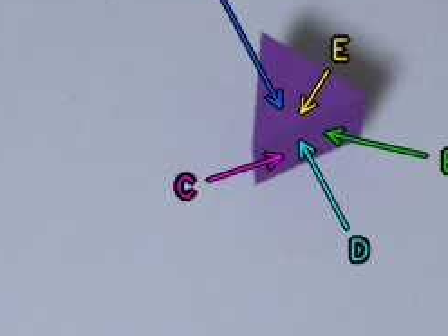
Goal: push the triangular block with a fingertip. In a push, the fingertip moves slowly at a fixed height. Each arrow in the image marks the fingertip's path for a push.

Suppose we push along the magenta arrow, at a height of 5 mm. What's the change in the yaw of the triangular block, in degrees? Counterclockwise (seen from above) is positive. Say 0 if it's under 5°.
43
